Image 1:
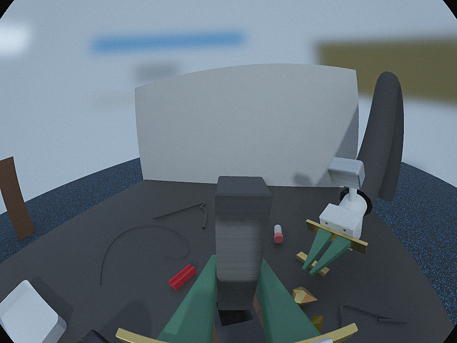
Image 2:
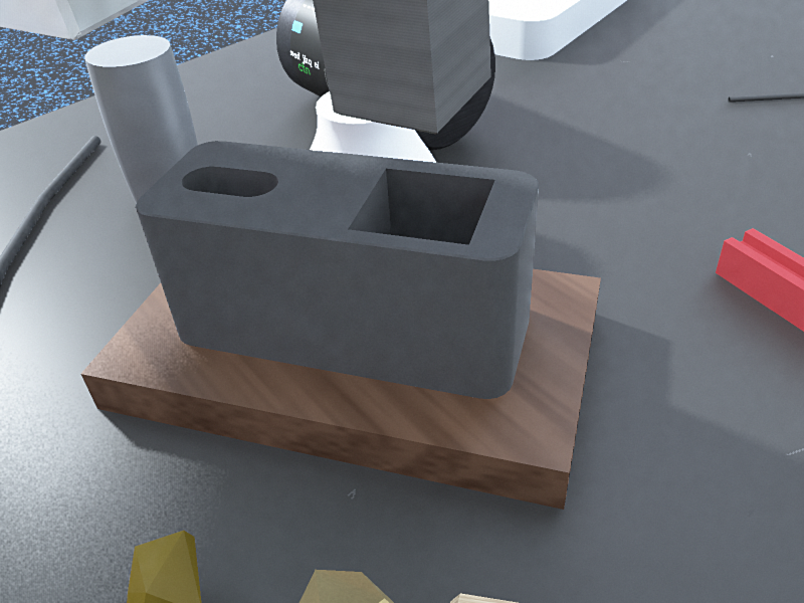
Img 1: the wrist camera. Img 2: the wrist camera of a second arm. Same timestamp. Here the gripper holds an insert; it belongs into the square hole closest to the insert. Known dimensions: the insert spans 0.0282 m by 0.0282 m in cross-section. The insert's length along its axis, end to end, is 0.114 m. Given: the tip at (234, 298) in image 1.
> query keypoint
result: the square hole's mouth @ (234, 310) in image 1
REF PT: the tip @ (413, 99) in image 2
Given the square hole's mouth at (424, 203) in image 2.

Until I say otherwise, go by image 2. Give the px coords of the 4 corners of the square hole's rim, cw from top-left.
(385, 168), (495, 179), (469, 244), (347, 229)
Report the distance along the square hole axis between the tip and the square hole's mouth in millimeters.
29.8 mm
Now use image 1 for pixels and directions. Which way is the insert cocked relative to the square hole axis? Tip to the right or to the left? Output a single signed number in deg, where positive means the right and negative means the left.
-4
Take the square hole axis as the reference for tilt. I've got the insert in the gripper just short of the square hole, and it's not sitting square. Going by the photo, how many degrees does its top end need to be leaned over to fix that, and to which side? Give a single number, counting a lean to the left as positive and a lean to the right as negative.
4°
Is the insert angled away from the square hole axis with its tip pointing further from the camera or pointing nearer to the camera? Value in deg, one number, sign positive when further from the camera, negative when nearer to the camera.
+1
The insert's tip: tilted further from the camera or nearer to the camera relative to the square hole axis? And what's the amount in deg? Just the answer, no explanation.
1° further
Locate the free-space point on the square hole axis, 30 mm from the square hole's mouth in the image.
(233, 297)
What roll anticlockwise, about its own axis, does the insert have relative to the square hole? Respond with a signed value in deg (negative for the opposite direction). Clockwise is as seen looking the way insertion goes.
-13
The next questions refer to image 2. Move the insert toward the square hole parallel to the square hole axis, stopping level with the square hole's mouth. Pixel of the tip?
(418, 203)
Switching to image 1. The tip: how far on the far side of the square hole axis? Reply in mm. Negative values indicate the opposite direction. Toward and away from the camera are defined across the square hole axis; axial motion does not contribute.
-1.4
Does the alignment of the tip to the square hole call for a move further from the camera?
yes
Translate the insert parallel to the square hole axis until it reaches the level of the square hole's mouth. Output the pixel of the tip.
(234, 311)
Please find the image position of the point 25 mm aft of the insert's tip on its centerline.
(235, 283)
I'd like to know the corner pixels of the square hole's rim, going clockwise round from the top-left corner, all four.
(216, 302), (244, 296), (253, 319), (221, 326)
